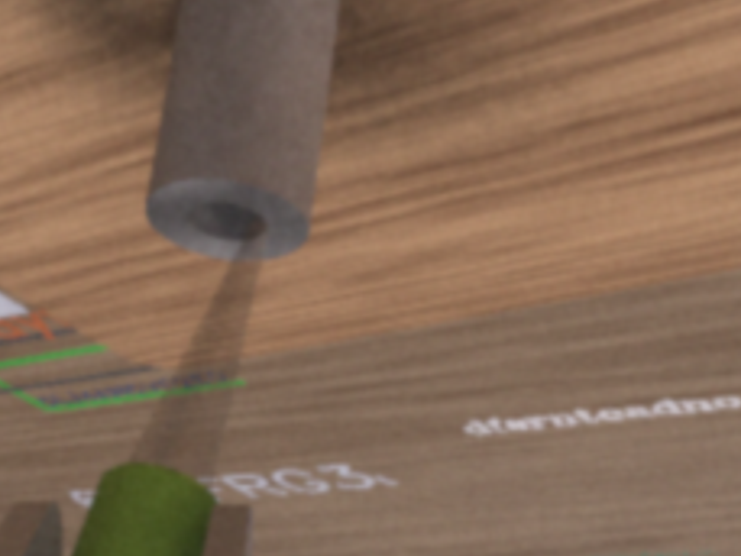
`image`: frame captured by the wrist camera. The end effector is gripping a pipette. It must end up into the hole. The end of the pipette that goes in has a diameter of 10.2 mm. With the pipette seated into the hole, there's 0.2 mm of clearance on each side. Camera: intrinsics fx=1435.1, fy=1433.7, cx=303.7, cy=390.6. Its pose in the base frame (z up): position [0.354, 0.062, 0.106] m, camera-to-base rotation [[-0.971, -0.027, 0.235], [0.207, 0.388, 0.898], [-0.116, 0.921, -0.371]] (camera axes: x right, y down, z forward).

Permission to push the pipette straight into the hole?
No. Tilt the pipette's tail end 9.4° right and 7.4° away from the camera, pivoting on its leading end. Shift the pipette 4.4 mm left and 13.7 mm away from the camera. Then guide it straight in.

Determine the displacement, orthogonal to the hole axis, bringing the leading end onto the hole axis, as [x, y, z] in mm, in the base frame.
[8.5, 11.7, 0.0]

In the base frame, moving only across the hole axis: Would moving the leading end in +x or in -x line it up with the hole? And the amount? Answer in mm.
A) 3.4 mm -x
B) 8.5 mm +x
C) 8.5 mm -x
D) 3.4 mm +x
B

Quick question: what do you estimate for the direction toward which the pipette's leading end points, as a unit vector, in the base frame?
[-0.12, 0.17, -0.98]

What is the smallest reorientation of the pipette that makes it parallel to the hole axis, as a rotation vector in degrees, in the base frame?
[-10, -7, 0]
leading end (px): [261, 221]
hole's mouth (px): [227, 222]
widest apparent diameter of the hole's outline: 79 px
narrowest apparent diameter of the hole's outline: 37 px
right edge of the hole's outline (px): [266, 228]
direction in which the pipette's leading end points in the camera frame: [0.26, -0.83, 0.49]
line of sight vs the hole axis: 62.0°
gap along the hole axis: 6.4 mm
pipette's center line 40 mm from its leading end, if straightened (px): [217, 526]
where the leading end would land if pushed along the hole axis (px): [268, 176]
